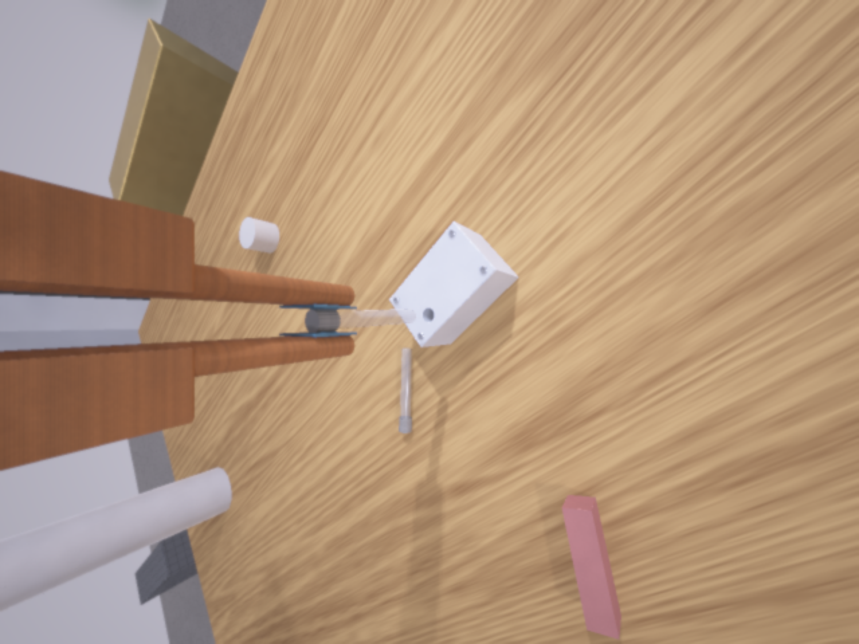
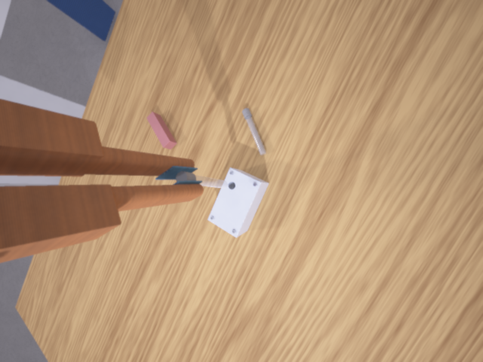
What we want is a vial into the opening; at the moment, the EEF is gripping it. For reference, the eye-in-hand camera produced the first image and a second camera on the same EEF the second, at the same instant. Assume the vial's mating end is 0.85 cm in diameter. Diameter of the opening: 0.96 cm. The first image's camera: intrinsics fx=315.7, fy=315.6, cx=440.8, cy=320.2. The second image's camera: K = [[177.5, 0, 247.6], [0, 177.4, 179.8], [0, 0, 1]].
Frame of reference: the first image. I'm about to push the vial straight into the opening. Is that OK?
No. Swing the vial's back end 3° up in the image, pivoting on its tip. Shift the vial 1 mm up in the image. Then guide it straight in.
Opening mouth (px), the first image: (428, 315)
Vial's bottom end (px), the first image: (411, 315)
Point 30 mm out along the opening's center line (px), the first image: (398, 314)
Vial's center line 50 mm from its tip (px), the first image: (345, 319)
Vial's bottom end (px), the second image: (224, 184)
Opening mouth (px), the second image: (231, 185)
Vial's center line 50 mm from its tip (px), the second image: (196, 180)
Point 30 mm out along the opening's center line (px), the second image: (219, 185)
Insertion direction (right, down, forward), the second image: [0.34, 0.05, 0.94]
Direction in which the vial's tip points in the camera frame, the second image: [0.35, 0.10, 0.93]
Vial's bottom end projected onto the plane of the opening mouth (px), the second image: (231, 184)
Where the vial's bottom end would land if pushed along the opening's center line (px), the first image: (428, 316)
